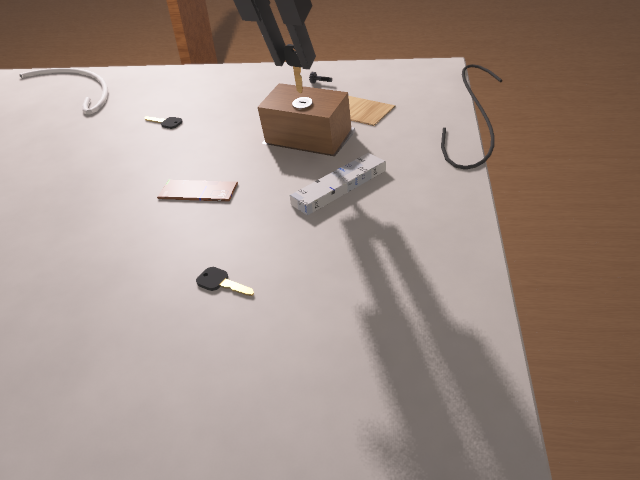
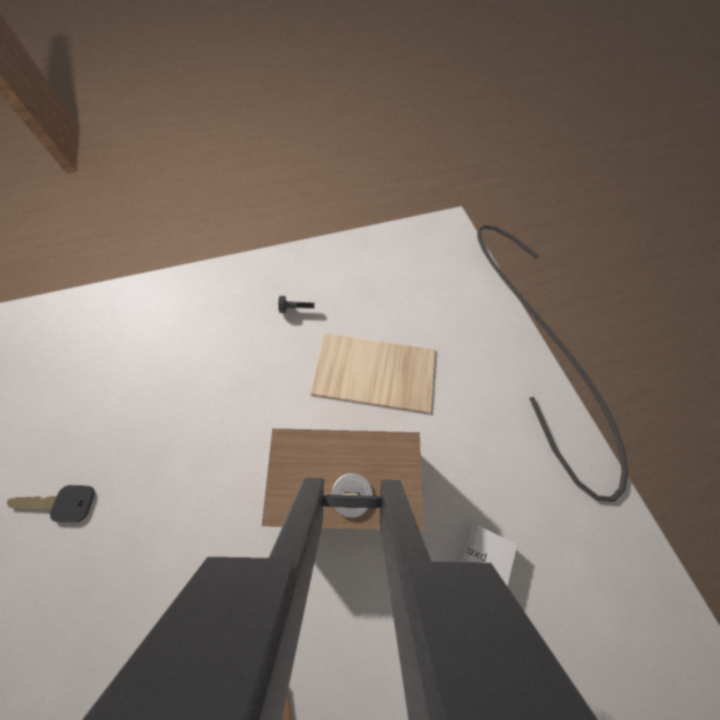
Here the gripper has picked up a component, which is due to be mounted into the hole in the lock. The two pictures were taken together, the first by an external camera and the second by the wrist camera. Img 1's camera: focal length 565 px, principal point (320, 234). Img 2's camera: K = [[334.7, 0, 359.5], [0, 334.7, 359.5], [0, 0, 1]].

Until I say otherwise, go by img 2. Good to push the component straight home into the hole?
Yes. It's lined up and straight, so guide it straight in.
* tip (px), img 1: (300, 92)
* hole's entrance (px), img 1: (302, 102)
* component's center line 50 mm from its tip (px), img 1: (293, 45)
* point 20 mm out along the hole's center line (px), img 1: (299, 84)
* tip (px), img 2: (352, 495)
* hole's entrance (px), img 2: (352, 495)
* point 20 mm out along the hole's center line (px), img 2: (351, 497)
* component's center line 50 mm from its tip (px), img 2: (351, 502)
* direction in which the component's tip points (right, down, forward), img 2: [-0.02, 0.33, 0.94]
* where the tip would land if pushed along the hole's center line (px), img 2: (352, 494)
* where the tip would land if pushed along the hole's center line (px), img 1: (302, 102)
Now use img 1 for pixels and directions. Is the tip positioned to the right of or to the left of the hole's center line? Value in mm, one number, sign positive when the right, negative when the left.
0.1
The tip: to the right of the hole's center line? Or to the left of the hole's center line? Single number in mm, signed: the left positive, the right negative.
-0.1
